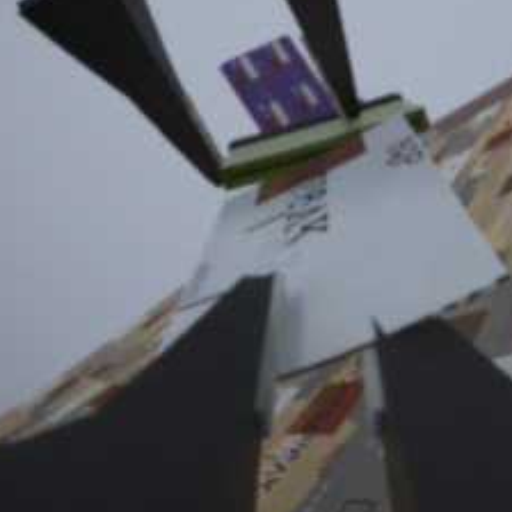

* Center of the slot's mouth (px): [325, 151]
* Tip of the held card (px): [312, 160]
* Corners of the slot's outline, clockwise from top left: [232, 174], [415, 119], [417, 124], [234, 180]
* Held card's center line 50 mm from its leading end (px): [308, 244]
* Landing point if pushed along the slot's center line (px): [311, 158]
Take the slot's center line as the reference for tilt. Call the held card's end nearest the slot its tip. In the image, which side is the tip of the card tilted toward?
Right
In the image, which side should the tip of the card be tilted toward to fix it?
Left
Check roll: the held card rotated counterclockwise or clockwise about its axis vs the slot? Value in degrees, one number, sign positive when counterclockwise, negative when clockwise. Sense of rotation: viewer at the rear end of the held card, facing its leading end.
12
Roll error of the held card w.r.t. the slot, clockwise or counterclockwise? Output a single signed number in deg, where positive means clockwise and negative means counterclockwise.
-12
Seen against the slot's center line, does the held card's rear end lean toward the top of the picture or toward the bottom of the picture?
Down
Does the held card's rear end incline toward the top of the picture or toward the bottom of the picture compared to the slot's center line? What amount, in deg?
Down, 8°
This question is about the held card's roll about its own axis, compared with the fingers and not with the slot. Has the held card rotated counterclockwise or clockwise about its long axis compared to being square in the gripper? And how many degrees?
Counterclockwise, 27°
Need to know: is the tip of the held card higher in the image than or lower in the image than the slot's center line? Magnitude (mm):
Lower, 2 mm
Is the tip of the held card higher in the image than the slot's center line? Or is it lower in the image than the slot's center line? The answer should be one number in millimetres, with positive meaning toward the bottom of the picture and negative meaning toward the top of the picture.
2
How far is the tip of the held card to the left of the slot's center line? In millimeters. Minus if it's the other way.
4
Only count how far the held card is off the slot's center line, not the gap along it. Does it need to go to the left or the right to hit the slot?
right
